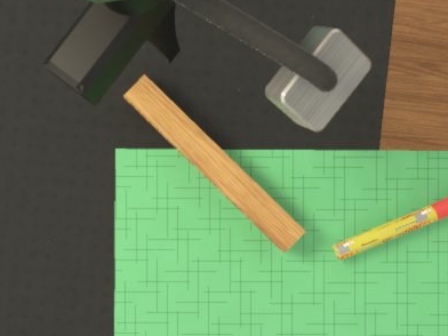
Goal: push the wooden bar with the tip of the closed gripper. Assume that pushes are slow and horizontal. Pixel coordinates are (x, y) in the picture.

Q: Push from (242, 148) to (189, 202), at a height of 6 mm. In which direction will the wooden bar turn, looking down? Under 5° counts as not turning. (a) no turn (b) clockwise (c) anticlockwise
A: b
